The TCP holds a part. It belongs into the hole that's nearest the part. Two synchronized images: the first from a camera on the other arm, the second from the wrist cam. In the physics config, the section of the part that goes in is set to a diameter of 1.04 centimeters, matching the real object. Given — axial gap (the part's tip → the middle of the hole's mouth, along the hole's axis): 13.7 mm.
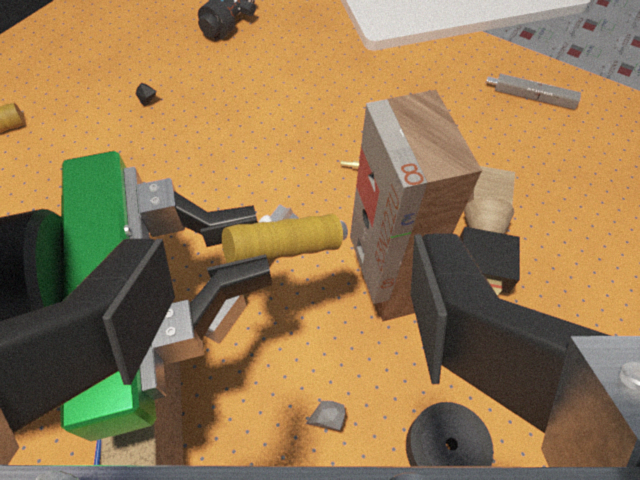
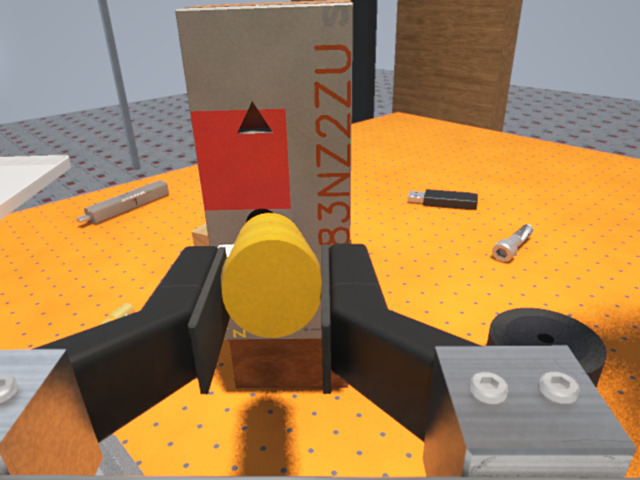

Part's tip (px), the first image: (342, 230)
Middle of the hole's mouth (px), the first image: (365, 218)
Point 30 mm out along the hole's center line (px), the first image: (310, 231)
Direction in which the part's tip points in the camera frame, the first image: [0.86, -0.13, 0.49]
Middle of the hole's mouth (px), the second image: (262, 223)
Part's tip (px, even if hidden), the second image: (269, 243)
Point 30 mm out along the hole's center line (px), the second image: (250, 271)
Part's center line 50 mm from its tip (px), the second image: (271, 276)
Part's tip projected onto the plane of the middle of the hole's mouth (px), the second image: (273, 224)
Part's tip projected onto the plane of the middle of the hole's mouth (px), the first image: (367, 224)
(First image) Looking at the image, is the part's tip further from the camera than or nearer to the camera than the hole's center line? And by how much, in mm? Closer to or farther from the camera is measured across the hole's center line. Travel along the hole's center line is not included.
Nearer, 1.7 mm
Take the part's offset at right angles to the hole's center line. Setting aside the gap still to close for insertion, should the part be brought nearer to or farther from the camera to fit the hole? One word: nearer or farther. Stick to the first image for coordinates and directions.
farther
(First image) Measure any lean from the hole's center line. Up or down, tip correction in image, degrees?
Up 4.1°
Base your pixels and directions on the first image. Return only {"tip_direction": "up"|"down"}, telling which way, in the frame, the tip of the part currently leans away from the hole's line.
{"tip_direction": "down"}
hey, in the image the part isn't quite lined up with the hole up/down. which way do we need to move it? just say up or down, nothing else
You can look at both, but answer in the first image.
up
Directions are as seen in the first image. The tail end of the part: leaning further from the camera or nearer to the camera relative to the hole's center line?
Nearer
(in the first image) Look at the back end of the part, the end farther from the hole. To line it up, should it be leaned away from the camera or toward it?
Away
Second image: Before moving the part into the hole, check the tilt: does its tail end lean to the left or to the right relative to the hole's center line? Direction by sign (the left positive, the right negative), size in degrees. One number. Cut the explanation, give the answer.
-1.4
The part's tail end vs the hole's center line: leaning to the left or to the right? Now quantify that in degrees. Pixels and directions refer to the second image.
Right, 1.4°
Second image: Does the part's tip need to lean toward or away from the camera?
It needs to lean toward the camera.
